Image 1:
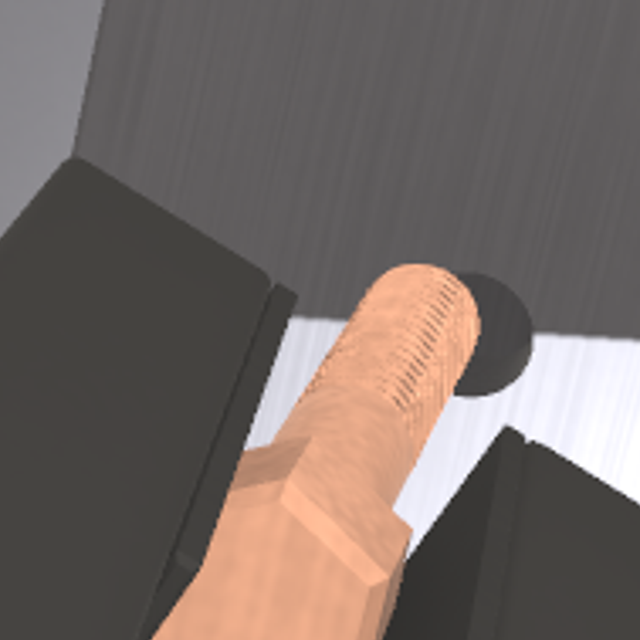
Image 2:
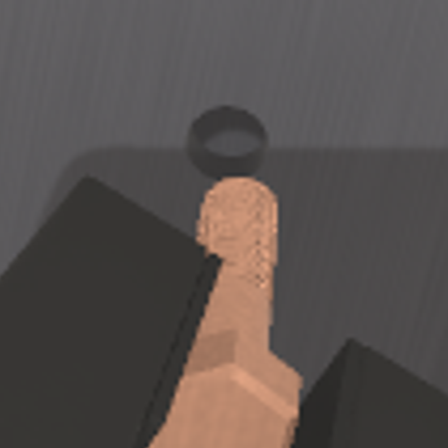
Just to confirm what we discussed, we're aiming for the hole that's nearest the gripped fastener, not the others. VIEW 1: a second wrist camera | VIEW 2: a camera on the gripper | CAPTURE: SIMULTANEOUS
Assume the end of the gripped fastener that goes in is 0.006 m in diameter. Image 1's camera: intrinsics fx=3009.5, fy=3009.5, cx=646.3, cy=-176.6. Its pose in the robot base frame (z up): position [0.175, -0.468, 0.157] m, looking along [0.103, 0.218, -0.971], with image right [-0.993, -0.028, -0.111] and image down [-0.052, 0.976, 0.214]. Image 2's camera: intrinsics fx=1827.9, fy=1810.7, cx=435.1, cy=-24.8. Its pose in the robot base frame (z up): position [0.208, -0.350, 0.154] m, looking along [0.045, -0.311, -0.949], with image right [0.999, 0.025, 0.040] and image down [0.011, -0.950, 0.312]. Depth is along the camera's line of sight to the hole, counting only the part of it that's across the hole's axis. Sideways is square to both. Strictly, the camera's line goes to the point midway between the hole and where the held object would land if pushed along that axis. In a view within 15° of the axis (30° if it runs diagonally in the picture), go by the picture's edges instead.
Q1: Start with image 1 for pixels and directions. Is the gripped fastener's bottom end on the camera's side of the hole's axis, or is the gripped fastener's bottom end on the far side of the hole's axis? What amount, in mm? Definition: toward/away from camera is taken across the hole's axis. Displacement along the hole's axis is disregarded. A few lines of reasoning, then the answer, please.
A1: Image 1: tip at (421, 319), hole at (467, 335)
Image 2: tip at (239, 209), hole at (227, 144)
Let g be the gap along the axis, d the offset away from image 1's camera, and s the offset to the right in image 1
s ≈ -2.4 mm
In image 1 it looks 0.2 mm out along the axis: 0.41 g + 0.91 d + 0.02 s = 0.2
In image 2 it looks 4.9 mm out along the axis: 0.4 g - 0.89 d - 0.21 s = 4.9
Solving: g = 5.8 mm, d = -2.3 mm
Final answer: camera's side, 2.3 mm
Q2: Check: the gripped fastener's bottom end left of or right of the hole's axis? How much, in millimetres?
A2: left, 2.4 mm
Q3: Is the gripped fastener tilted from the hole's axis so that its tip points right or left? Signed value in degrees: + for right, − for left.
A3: +1
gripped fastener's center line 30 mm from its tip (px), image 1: (265, 591)
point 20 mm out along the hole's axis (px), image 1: (390, 507)
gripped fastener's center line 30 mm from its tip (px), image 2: (217, 424)
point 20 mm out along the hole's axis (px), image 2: (207, 256)
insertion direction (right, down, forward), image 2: [-0.04, -0.31, 0.95]
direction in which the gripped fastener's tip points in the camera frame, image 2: [-0.05, -0.34, 0.94]
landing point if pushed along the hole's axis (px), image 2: (244, 178)
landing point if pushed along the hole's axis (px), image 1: (442, 276)
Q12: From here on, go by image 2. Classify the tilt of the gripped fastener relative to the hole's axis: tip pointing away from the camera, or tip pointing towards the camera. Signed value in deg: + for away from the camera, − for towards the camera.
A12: -1
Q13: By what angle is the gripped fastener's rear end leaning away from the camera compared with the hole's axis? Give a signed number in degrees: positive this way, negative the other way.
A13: +1
